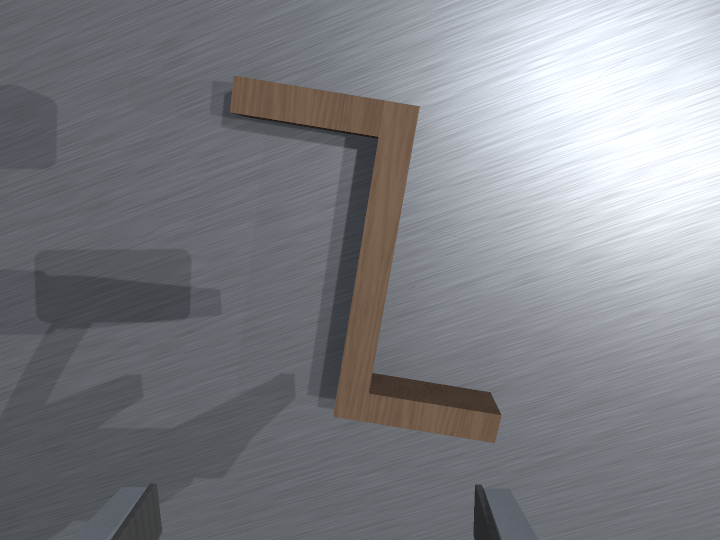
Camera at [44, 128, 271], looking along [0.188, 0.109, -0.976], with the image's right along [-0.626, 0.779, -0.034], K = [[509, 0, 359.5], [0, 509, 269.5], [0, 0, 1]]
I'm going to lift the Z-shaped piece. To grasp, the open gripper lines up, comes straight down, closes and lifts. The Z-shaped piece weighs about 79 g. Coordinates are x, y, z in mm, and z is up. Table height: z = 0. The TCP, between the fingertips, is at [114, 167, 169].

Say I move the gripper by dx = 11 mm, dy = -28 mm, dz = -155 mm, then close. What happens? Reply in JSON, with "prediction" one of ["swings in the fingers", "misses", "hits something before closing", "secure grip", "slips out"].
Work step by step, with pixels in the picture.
Open fingertips: [226, 294] and [363, 293]
Their height above the table: 15 mm
Way in: a finger hits the Z-shaped piece at [363, 287].
Answer: {"prediction": "hits something before closing"}

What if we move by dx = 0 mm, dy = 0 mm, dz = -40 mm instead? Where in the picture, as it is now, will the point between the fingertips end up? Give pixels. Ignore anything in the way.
[330, 420]

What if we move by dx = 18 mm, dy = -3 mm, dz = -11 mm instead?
[268, 520]
